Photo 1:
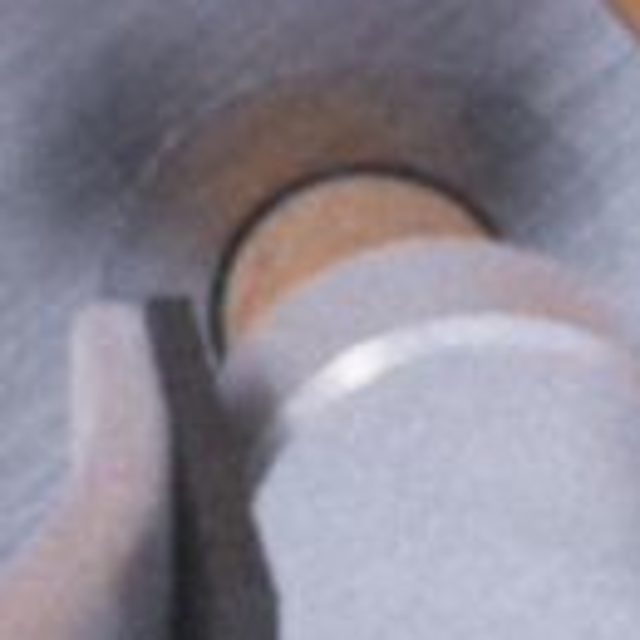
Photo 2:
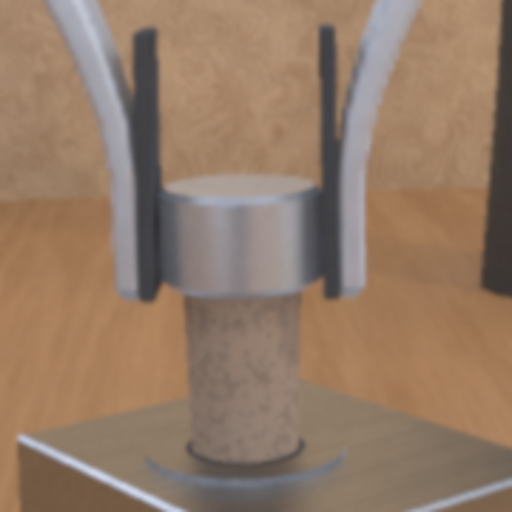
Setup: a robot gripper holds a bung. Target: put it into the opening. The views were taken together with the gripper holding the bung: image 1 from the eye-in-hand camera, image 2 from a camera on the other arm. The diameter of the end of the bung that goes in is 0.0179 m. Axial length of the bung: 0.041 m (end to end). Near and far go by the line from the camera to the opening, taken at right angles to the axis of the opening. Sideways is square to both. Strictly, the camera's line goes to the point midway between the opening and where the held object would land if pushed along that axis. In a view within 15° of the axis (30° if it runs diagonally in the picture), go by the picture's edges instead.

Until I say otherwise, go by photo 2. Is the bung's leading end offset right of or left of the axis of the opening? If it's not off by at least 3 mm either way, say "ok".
ok
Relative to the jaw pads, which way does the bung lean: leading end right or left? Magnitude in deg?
0°
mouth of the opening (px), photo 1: (365, 314)
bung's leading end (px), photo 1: (366, 314)
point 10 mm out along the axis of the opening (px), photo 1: (390, 368)
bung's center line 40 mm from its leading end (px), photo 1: (484, 570)
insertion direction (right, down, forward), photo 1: [0.03, -0.18, 0.98]
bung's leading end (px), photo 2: (245, 445)
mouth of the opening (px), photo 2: (245, 446)
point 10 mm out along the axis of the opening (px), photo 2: (244, 383)
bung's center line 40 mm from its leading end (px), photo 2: (239, 191)
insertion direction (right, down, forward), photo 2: [0.02, 0.99, 0.11]
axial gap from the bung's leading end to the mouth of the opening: 0.2 mm
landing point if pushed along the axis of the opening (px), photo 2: (245, 446)
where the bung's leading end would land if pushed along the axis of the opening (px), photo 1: (365, 313)
